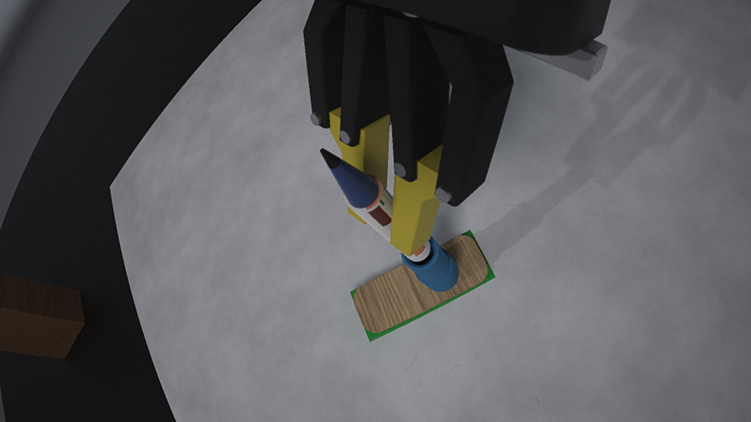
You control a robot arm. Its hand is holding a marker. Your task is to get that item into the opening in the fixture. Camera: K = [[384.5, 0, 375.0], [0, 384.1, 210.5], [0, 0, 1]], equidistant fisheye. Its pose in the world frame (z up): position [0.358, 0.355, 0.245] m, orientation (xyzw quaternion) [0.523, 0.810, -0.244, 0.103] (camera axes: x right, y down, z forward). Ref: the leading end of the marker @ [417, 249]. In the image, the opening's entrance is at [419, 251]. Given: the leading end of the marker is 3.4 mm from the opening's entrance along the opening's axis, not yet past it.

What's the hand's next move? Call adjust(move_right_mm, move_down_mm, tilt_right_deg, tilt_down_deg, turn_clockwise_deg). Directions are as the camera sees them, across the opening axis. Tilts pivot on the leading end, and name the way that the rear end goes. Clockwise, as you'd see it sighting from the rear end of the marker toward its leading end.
adjust(0.1, 0.3, 0, 0, 0)
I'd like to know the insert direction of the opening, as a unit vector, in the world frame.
[0.08, -0.06, -0.99]
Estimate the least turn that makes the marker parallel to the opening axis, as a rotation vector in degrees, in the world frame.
[0, 0, 0]
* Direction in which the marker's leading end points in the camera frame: [0.34, 0.34, 0.88]
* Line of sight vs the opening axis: 19°
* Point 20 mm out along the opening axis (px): [409, 240]
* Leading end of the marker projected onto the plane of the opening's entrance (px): [419, 250]
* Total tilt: 0°
